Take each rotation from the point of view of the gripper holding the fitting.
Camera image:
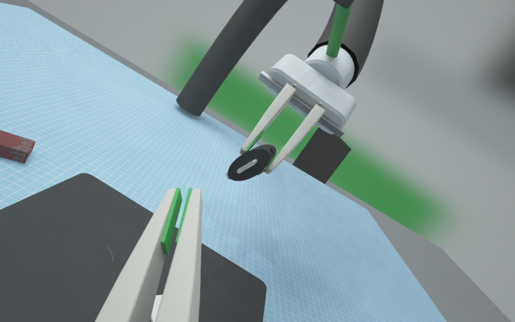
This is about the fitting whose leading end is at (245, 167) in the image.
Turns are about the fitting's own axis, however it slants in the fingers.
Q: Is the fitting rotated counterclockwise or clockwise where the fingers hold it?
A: counterclockwise

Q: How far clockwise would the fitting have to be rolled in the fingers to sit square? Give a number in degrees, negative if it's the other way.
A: 23
